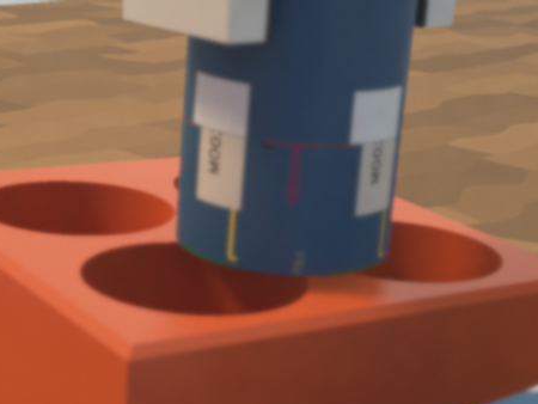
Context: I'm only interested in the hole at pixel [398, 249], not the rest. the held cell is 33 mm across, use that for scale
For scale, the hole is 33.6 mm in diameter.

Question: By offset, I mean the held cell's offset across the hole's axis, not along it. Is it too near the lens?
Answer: Yes
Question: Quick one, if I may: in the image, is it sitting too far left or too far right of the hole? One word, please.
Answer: left
